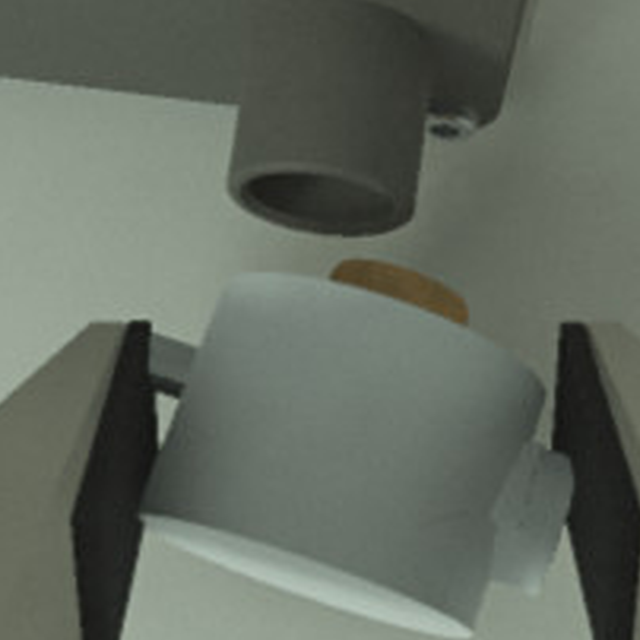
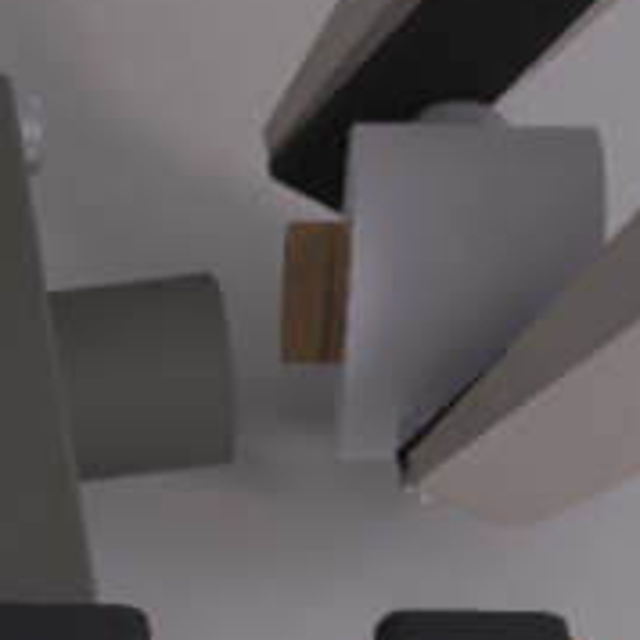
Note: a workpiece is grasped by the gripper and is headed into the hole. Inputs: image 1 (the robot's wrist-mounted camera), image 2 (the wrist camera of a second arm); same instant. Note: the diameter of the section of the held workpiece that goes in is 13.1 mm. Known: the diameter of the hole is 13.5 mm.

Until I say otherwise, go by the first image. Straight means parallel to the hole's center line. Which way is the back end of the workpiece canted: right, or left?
It's canted left.

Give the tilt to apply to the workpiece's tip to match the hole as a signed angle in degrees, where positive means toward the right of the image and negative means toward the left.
-11°
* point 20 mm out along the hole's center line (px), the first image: (288, 415)
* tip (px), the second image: (283, 292)
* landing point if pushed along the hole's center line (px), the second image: (208, 301)
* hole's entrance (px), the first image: (319, 204)
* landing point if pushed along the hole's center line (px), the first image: (411, 215)
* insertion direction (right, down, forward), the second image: [-0.99, 0.12, 0.01]

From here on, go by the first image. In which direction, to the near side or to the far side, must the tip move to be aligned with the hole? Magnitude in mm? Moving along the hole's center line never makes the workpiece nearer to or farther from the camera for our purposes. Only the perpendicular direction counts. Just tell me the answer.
0.4 mm to the far side
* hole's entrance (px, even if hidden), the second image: (222, 368)
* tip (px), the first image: (401, 289)

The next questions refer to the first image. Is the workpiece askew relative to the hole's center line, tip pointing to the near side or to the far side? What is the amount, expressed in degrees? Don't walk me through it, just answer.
0 degrees
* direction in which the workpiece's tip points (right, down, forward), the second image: [-0.99, -0.04, 0.11]
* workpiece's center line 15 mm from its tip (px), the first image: (348, 443)
